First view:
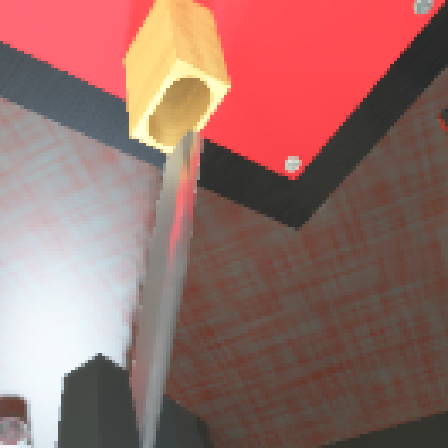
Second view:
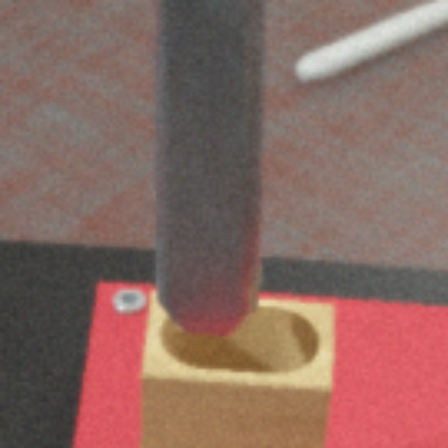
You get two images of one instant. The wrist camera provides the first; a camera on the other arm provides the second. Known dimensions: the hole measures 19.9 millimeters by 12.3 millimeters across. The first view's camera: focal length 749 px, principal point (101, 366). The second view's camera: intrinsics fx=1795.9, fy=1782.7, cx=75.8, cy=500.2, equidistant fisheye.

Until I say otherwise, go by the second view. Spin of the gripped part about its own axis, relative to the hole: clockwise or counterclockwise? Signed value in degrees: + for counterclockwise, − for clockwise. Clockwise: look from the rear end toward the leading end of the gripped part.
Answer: -4
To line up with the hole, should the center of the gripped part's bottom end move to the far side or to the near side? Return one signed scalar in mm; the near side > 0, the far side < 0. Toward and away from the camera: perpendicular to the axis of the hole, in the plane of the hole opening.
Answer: -3.8
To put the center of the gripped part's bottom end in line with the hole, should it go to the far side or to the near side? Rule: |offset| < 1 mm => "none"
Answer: Far side
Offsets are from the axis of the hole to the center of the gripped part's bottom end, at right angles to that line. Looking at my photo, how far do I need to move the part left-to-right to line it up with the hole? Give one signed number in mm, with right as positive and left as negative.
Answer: +4.1 mm
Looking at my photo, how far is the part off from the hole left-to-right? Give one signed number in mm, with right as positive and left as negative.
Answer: -4.1 mm
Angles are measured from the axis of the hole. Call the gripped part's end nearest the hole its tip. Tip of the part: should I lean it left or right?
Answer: Left.
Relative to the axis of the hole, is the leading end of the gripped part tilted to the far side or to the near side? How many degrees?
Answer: 10° to the near side
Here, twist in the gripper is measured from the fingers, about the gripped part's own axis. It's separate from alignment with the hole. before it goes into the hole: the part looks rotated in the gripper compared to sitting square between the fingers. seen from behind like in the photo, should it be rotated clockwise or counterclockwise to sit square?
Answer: clockwise
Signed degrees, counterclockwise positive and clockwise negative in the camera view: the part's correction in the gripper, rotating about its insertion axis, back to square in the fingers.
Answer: -18°
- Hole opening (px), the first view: (179, 112)
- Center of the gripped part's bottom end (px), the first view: (185, 142)
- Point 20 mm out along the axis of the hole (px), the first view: (186, 158)
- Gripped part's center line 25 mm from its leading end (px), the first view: (176, 197)
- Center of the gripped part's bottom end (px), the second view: (207, 328)
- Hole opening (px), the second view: (240, 337)
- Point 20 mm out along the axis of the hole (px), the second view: (248, 214)
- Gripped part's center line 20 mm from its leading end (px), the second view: (208, 183)
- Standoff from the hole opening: 4.8 mm
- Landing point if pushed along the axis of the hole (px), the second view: (205, 356)
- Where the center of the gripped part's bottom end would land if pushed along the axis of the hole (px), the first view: (183, 131)
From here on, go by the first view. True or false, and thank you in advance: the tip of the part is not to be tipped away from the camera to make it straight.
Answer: True
